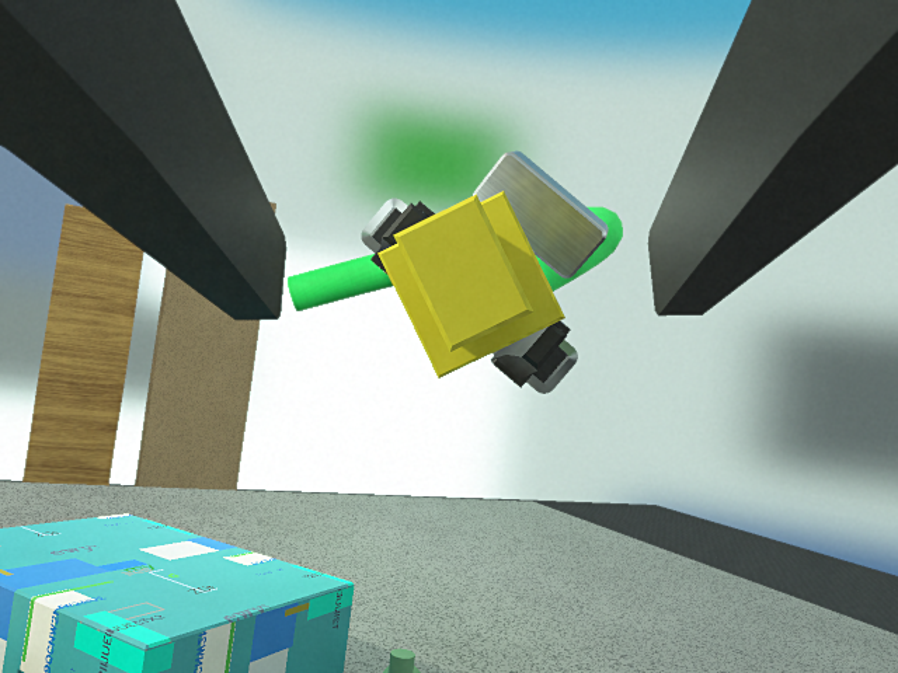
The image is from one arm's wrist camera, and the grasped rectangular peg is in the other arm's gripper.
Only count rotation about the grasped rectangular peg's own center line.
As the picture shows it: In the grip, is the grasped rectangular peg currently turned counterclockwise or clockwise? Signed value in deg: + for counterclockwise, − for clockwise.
-23.7
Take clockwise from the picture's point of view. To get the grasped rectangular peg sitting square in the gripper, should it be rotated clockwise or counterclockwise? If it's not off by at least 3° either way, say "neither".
counterclockwise
